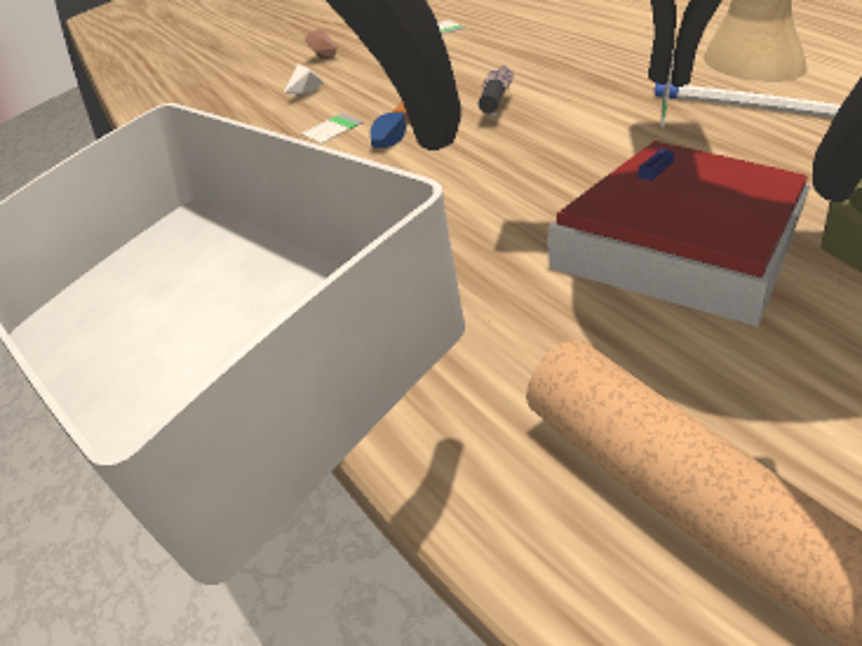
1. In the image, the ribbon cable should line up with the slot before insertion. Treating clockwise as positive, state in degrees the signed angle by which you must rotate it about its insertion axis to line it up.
+20°
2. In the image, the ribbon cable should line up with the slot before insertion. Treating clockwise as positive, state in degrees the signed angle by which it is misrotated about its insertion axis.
-20°
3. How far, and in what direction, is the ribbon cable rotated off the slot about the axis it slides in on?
20 degrees counterclockwise
